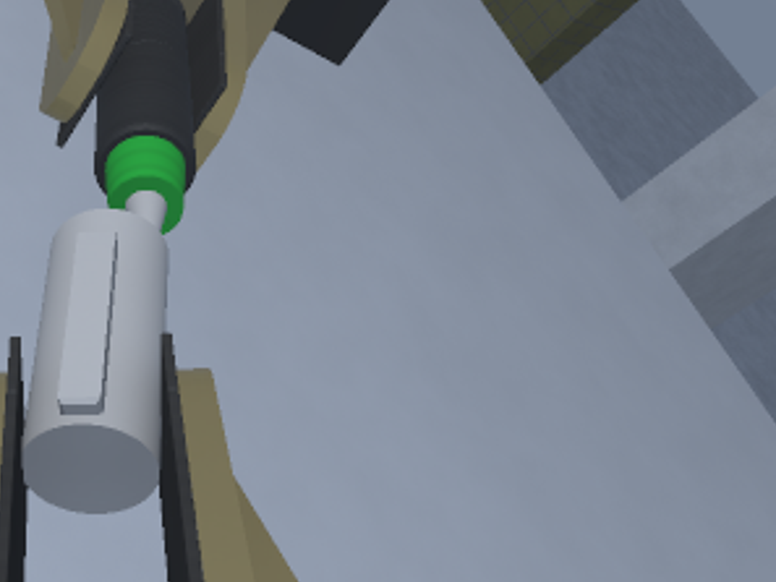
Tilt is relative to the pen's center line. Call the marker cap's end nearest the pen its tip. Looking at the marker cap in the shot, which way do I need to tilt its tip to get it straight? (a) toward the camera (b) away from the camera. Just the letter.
b

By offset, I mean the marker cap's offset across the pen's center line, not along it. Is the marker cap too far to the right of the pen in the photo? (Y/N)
N

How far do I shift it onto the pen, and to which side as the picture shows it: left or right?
5 mm to the right

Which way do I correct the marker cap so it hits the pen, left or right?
right

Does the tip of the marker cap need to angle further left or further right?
Further left

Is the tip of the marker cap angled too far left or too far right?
Too far right

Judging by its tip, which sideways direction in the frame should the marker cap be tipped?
Left

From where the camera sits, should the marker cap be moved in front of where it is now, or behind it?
in front

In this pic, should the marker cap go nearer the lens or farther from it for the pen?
Nearer
